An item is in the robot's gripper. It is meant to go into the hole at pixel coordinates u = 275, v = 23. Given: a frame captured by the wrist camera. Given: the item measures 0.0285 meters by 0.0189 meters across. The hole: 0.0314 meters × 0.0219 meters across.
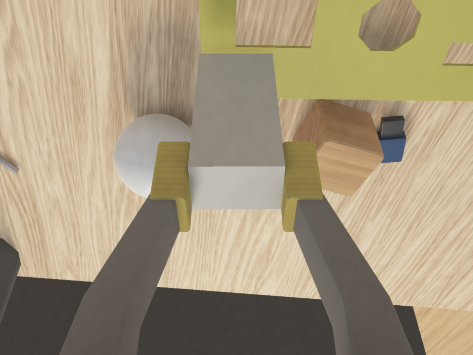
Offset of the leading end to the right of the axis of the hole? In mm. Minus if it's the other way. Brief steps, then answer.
Leading end at (235, 74), hole at (275, 23)
Gap along the axis ≈ 14.7 mm
Pushed straight in, it lands at (235, 54)
Its miss has a component of 41.0 px left
Scale that way ≈ 2.44 px/mm
Offset = 41.0 / 2.44 = 16.8 mm
Final answer: -16.8
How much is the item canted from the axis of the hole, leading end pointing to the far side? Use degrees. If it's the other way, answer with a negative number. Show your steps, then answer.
Leading end at (235, 74)
50 mm back along its center line: (236, 159)
If it were straight, that would be at (235, 163)
The difference has a component of 4.2 px to the near side
At about 2.16 px/mm, that's 4.2 / 2.16 = 1.9 mm
Its tail end leans asin(1.9 / 50) = 2° that way, so its leading end points to the far side
Final answer: 2
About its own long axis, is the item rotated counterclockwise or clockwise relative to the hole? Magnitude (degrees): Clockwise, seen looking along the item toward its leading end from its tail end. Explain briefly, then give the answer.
Across its leading end, its midline runs from (200, 74) to (271, 74)
Matched to the hole, that would run from (200, 74) to (271, 75)
So it's rolled about 1° counterclockwise
Final answer: counterclockwise, 1 deg
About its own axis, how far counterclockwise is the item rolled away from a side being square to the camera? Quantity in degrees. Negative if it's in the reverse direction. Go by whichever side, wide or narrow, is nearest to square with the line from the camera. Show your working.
Across its leading end, its midline runs from (200, 74) to (271, 74)
Square to the camera, that would run from (200, 74) to (271, 74)
So it's rolled about 0°
Final answer: 0
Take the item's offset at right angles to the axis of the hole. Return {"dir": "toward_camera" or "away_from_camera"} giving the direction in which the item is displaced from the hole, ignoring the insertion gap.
{"dir": "away_from_camera"}
